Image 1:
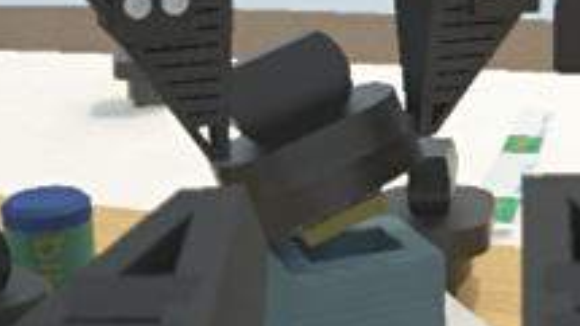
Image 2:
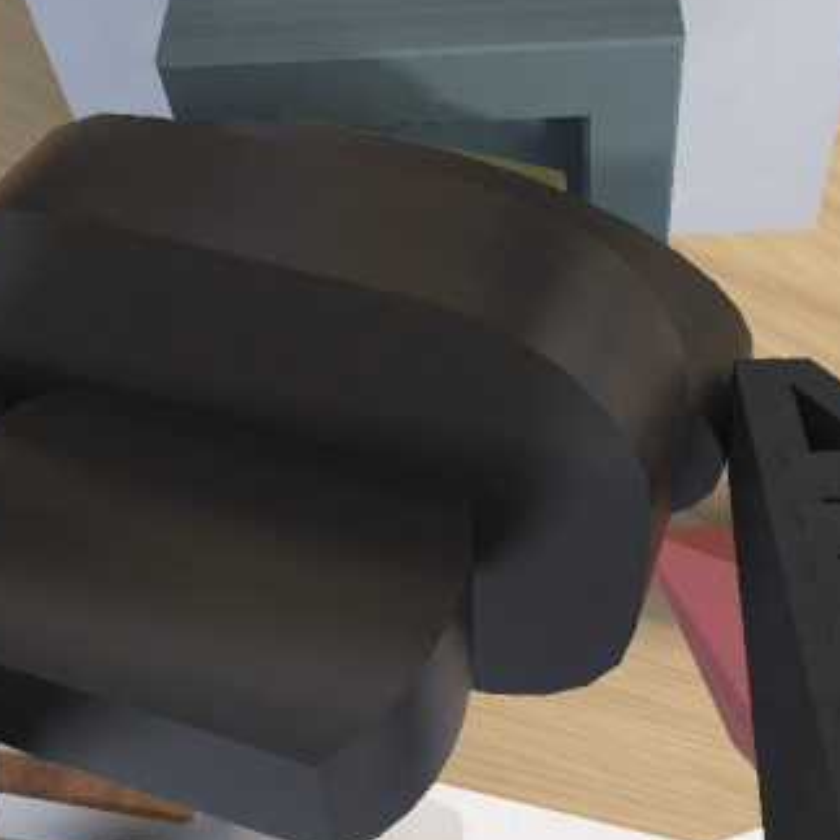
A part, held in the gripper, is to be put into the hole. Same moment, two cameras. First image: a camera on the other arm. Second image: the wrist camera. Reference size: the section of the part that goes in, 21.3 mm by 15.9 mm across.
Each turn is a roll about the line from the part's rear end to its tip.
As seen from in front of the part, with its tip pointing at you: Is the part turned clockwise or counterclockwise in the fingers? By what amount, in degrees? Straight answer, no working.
Counterclockwise, 4 deg
